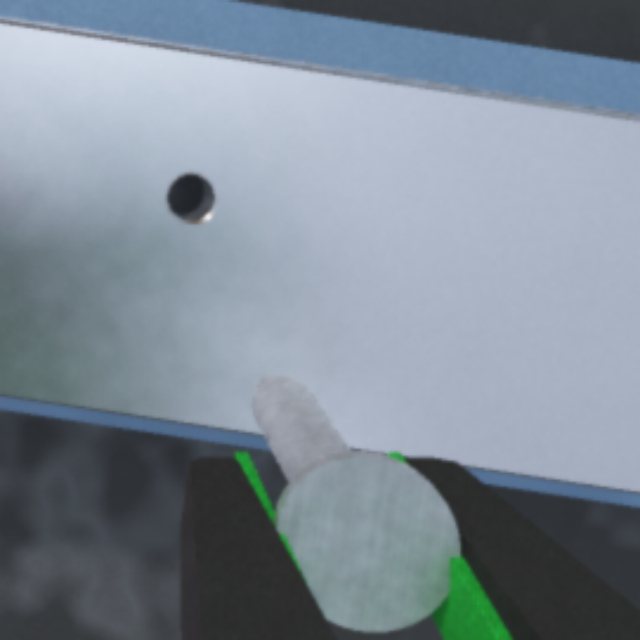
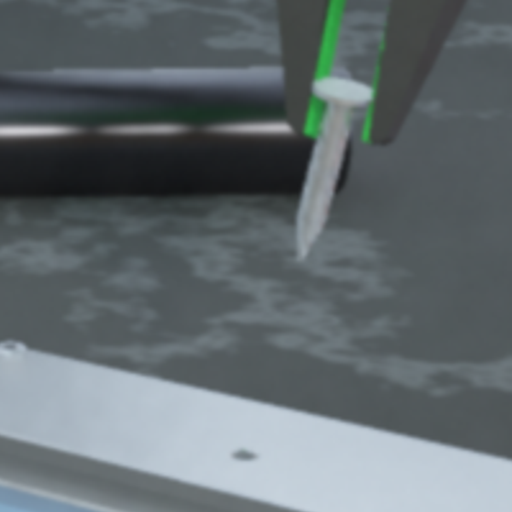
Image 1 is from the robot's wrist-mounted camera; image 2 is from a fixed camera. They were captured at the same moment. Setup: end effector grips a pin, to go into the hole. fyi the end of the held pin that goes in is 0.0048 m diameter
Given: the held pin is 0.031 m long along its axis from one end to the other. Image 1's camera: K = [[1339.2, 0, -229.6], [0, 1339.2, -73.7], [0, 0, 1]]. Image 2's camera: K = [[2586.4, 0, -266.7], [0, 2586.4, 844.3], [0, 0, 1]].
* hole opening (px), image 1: (192, 198)
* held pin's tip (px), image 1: (265, 377)
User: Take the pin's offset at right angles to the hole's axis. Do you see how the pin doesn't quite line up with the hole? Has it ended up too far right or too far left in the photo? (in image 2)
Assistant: It's ended up too far right.
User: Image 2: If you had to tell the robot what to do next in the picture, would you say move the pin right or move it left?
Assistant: I'd say move it left.
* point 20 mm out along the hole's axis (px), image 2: (252, 349)
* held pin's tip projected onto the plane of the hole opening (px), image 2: (284, 443)
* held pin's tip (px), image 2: (300, 260)
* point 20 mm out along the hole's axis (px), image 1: (258, 240)
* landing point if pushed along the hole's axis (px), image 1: (148, 272)
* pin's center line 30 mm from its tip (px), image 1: (362, 537)
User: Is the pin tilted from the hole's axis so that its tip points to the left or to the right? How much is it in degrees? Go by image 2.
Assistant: left, 9 degrees
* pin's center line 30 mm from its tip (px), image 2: (343, 95)
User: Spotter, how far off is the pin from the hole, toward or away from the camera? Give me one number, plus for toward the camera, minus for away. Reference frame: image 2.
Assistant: -6.2 mm
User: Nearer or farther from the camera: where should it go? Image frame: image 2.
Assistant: nearer
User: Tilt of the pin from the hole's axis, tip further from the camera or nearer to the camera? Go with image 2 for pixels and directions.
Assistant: further
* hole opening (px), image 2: (244, 454)
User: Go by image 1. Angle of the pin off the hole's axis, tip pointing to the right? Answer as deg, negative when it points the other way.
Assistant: 9
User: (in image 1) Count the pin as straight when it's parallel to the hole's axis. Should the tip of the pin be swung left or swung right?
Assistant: It should be swung left.
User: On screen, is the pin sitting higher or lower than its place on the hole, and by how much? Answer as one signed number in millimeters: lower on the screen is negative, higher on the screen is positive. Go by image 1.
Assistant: -8.1 mm
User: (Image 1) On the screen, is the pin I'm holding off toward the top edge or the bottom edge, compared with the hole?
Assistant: bottom
